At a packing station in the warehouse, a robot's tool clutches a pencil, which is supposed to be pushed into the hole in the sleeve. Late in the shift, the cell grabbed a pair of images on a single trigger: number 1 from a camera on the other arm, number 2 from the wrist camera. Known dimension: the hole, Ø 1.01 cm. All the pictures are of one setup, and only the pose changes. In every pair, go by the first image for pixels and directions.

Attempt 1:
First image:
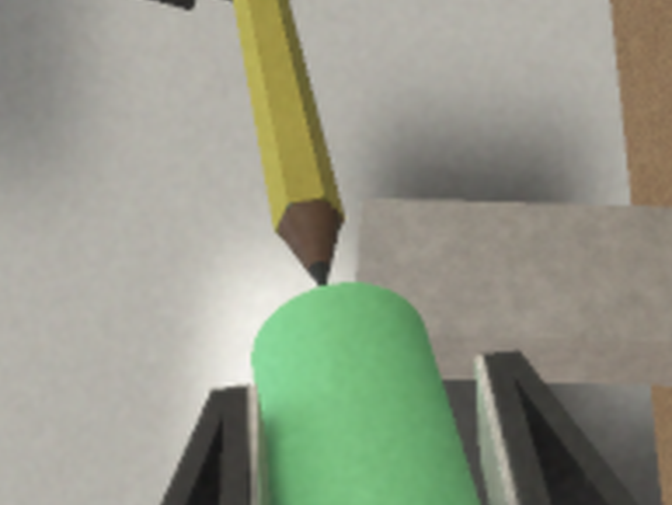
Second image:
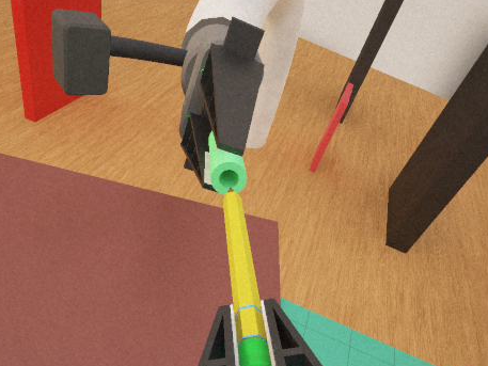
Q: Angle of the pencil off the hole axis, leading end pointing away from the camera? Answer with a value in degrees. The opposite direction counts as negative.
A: 0
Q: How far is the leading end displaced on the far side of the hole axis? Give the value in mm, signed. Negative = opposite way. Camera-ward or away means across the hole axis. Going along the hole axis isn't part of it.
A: -0.1

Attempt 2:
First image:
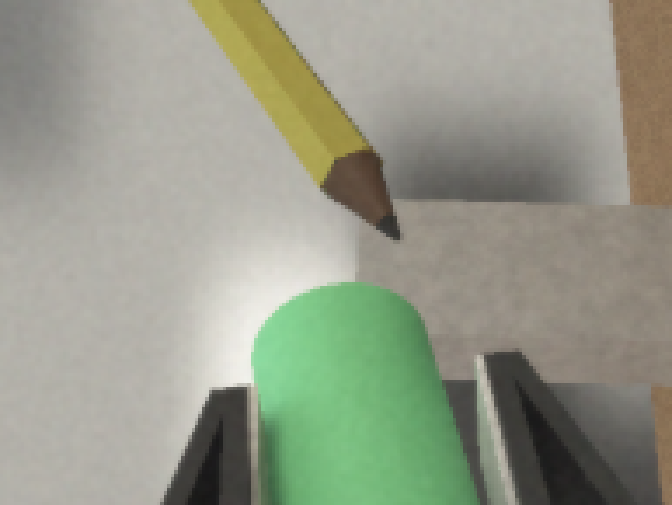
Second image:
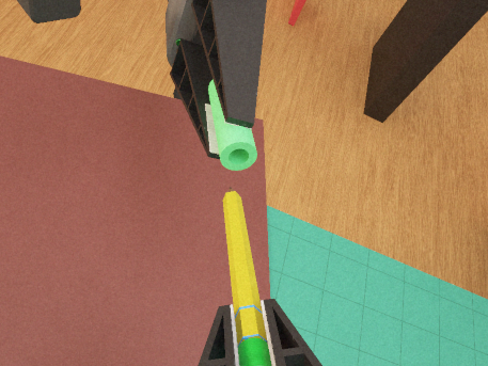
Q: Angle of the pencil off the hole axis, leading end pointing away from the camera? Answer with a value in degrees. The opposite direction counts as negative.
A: +13
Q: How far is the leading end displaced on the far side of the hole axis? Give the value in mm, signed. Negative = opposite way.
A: -1.8
